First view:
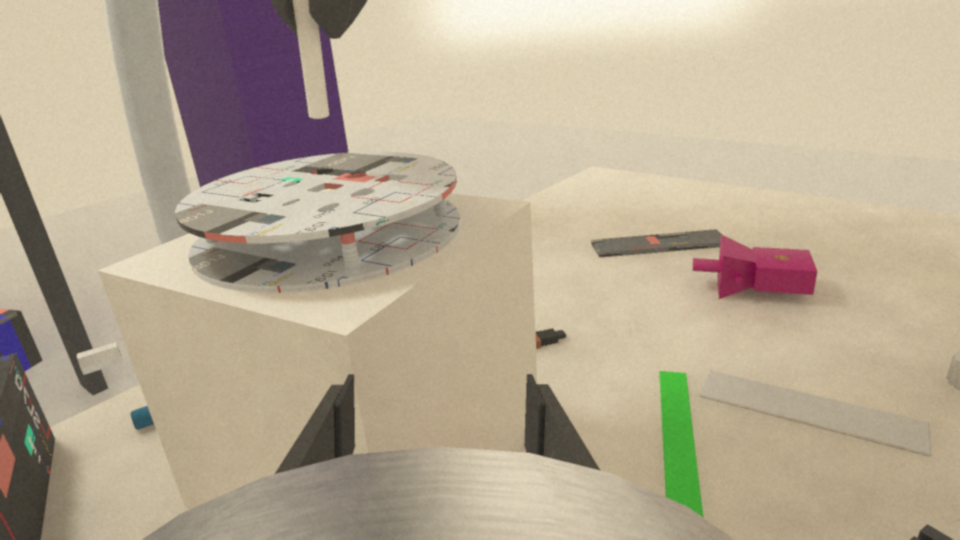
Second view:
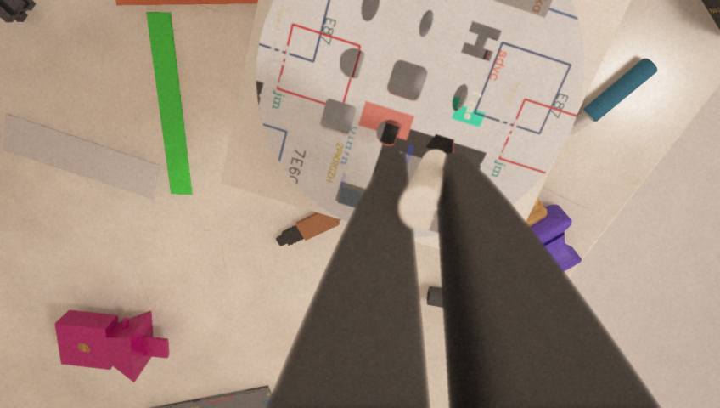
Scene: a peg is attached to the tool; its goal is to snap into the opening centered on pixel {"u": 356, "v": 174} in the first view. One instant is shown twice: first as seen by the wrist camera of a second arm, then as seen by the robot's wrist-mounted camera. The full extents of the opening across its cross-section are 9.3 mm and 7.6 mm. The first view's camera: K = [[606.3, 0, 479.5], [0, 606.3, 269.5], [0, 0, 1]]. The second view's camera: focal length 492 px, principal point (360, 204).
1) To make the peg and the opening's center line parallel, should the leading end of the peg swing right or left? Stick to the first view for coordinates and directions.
right
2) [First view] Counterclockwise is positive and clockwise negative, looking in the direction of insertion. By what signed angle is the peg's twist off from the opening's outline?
+4°
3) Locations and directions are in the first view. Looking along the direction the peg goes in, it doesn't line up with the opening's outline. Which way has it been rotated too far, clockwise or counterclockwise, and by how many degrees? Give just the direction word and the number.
counterclockwise 4
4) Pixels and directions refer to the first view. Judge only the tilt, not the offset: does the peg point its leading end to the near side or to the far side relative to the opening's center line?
far side
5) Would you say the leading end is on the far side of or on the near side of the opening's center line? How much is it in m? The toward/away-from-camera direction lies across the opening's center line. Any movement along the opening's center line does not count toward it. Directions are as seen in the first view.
far side, 0.0090 m
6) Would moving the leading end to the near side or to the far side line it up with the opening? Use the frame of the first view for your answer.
near side
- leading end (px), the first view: (318, 114)
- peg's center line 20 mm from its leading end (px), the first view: (312, 66)
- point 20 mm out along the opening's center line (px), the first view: (348, 127)
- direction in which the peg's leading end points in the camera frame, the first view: [-0.03, 0.82, 0.58]
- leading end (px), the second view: (435, 163)
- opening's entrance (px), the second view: (389, 133)
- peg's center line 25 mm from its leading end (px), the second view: (431, 175)
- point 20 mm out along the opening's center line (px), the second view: (389, 148)
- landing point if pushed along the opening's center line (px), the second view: (428, 142)
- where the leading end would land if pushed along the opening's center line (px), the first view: (329, 173)
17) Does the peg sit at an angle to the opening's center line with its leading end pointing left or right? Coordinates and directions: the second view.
right
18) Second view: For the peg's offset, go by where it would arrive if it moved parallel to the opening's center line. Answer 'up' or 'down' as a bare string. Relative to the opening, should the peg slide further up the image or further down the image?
up
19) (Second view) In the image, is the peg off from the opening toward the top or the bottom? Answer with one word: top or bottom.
bottom
